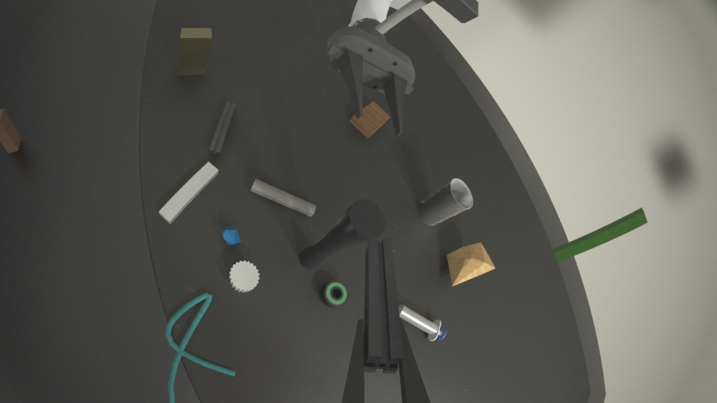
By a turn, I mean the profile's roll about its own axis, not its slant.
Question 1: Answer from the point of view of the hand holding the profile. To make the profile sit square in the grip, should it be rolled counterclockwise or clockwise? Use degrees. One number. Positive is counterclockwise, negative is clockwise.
8.5
